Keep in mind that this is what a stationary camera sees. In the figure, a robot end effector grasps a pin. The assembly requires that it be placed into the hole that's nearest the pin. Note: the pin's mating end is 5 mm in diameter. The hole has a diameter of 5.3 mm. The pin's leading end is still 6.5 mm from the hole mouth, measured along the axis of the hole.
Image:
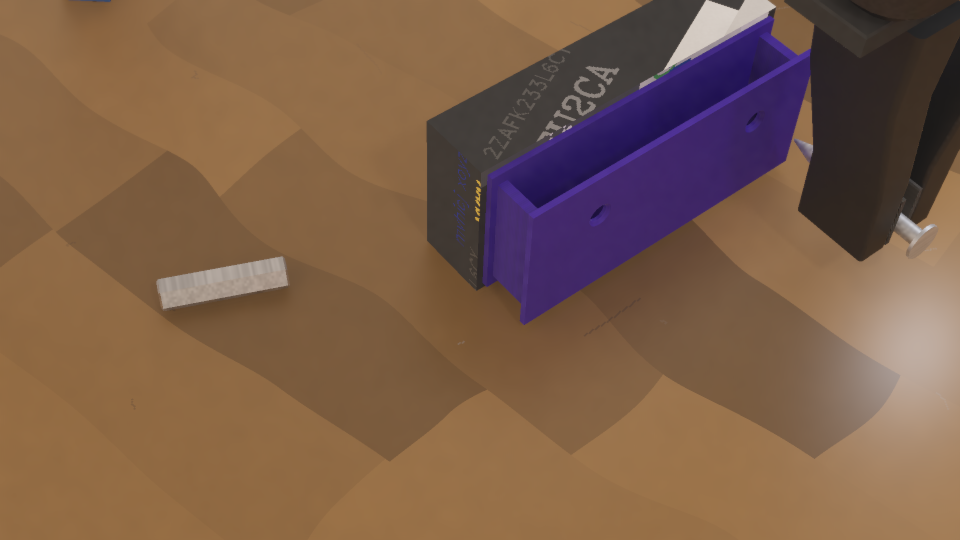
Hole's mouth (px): (755, 121)
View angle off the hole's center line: 66°
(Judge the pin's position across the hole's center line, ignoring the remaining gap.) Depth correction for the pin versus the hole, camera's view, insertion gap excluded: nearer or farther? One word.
nearer
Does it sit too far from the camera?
Yes.
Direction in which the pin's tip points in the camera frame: [-0.62, -0.62, 0.48]
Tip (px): (794, 139)
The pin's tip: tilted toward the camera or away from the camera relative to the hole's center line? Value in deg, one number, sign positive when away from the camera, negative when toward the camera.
0
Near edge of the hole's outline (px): (751, 119)
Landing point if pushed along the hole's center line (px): (777, 126)
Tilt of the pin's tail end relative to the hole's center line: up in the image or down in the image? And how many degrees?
0°
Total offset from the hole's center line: 14 mm
